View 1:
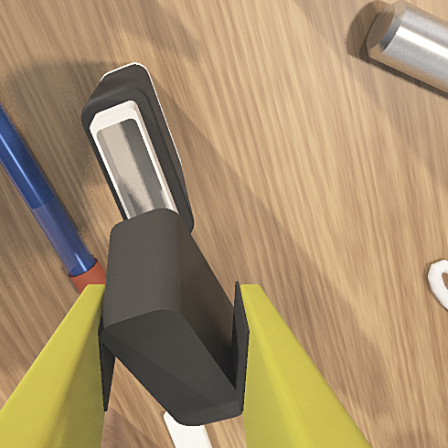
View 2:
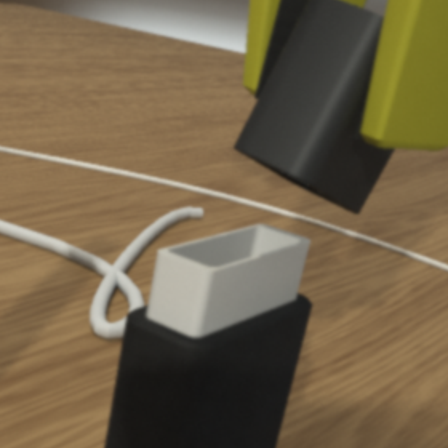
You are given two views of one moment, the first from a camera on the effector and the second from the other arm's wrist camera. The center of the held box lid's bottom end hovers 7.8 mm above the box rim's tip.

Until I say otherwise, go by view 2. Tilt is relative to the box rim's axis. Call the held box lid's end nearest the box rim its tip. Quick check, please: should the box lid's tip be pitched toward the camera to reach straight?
No

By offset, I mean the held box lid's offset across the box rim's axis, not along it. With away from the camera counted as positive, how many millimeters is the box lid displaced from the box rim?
17.4 mm

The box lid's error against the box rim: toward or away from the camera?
Away

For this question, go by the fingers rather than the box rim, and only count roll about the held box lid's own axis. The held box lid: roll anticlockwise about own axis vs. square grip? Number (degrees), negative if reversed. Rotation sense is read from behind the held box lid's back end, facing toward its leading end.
24.8

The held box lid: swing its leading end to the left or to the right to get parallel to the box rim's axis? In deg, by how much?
right, 15.5 degrees

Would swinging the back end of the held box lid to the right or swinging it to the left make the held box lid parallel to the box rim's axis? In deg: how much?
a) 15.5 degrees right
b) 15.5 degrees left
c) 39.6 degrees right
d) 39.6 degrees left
b

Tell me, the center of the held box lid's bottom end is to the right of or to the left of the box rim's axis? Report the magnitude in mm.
right, 7.5 mm

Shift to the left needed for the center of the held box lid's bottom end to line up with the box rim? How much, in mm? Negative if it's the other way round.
7.5

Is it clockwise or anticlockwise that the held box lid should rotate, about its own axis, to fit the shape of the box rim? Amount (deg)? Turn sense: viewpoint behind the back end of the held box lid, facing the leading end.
clockwise, 5.5 degrees
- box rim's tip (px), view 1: (139, 187)
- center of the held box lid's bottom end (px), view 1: (176, 275)
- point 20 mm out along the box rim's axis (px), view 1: (138, 218)
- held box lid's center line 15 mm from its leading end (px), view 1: (178, 329)
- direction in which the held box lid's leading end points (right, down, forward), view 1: [-0.02, -0.72, 0.69]
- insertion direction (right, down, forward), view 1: [-0.05, -0.44, 0.90]
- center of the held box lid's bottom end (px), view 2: (299, 184)
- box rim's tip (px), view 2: (238, 245)
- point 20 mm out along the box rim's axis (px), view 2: (265, 119)
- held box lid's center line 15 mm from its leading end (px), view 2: (343, 103)
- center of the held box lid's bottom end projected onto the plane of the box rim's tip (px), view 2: (289, 227)
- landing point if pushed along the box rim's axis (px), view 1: (174, 260)

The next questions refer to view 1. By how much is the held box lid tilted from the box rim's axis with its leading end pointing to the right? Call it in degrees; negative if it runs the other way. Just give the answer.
2.3

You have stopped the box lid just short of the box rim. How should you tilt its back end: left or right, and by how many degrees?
Right, 2.3°
